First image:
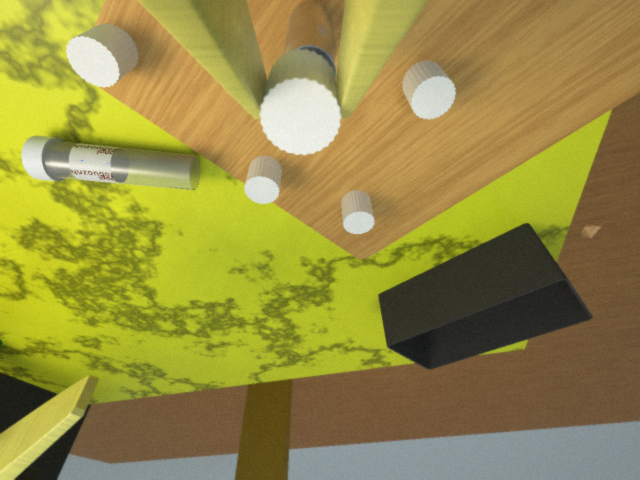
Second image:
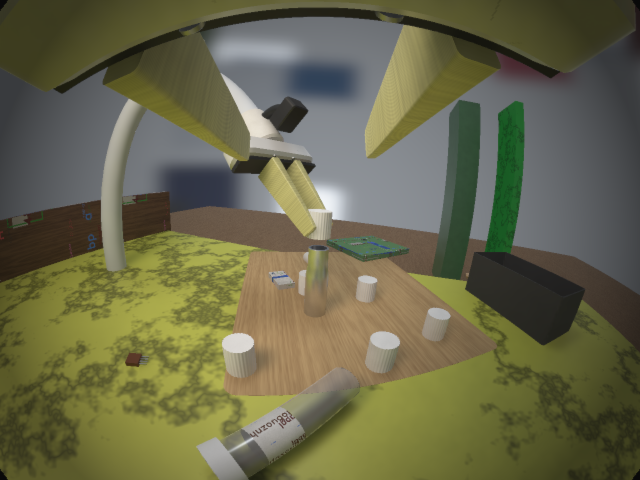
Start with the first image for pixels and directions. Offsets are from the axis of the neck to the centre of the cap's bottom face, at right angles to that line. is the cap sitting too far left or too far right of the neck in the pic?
too far left
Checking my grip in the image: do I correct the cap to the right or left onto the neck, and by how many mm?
Right, 3 mm
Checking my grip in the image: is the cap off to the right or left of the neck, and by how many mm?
Left, 3 mm
